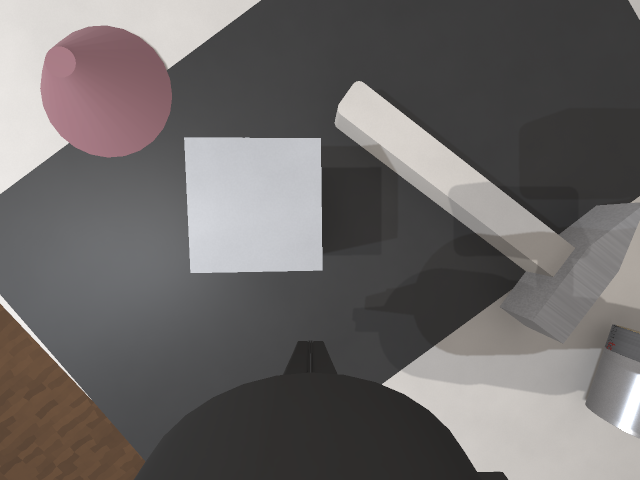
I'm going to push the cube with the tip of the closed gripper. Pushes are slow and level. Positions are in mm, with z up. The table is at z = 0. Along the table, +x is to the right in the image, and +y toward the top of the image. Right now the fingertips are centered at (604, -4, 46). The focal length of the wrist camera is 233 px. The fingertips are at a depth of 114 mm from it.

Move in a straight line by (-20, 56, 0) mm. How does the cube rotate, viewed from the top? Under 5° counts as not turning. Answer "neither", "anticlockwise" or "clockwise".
neither

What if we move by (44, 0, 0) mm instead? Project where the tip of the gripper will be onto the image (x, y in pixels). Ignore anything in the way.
(399, 346)

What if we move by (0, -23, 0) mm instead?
(310, 393)

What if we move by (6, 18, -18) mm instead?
(321, 299)
